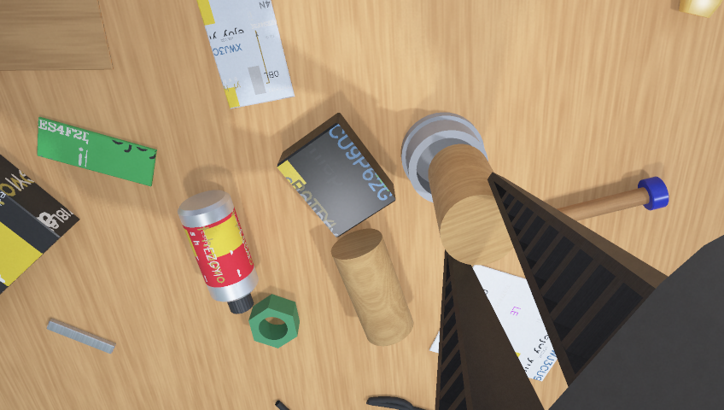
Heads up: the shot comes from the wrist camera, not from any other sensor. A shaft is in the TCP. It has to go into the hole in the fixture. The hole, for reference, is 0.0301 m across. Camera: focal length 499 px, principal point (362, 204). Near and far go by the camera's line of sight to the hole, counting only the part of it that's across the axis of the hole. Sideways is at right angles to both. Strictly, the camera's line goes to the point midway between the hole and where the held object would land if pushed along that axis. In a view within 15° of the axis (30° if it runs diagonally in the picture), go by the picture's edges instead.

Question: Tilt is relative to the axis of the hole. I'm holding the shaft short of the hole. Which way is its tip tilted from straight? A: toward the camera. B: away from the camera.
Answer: B

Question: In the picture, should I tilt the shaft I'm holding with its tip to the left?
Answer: Yes

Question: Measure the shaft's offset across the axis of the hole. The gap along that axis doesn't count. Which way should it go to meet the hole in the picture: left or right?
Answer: Left

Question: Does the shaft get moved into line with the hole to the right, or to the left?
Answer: left

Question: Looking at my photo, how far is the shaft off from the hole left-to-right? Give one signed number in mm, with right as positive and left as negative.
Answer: +3.4 mm

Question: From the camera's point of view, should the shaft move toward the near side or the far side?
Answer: Toward the near side.
